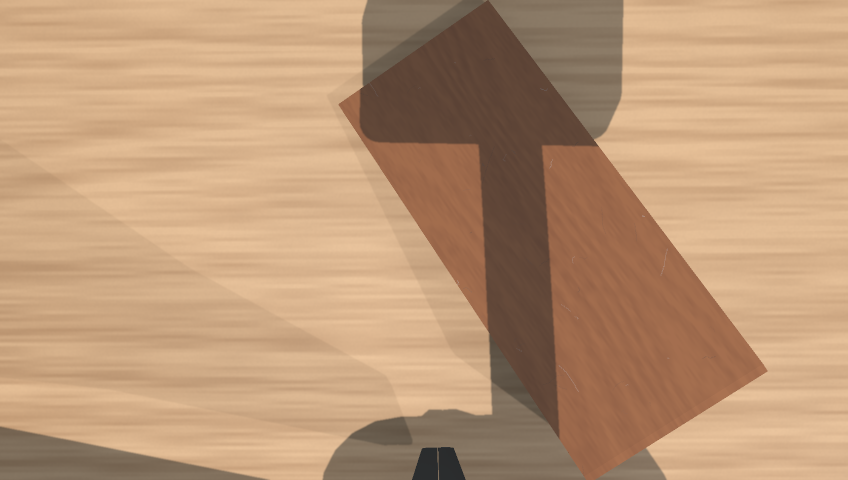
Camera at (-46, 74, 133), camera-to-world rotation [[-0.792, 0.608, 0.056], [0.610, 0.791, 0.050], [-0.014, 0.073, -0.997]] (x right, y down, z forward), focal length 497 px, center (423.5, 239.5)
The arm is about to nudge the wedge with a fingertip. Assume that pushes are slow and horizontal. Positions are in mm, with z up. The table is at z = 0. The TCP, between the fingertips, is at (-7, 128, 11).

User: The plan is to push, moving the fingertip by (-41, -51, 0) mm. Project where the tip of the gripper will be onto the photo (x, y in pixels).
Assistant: (443, 208)

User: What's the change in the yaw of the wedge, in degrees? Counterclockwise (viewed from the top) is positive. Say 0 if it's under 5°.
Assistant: -12
